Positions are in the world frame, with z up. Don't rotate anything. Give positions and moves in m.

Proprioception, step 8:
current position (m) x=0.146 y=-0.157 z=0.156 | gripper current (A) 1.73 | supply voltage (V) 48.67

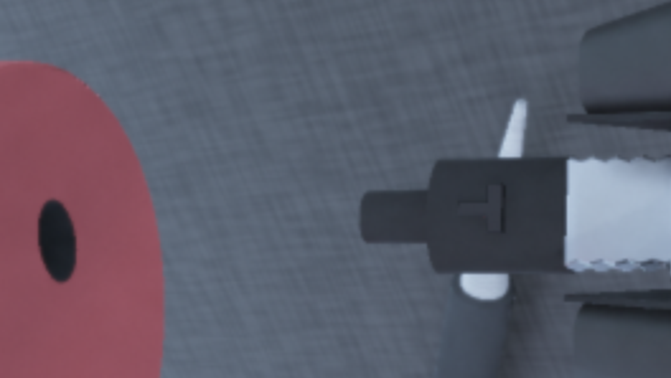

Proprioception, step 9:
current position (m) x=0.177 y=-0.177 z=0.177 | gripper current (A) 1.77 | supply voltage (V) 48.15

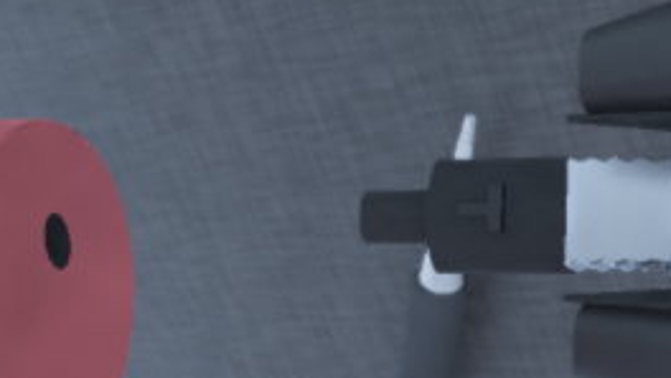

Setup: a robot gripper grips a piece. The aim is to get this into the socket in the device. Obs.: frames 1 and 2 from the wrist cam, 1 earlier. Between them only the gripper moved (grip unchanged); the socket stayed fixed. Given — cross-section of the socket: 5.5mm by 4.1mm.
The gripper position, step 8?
x=0.146 y=-0.157 z=0.156
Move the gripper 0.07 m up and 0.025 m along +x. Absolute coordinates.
x=0.202 y=-0.177 z=0.247
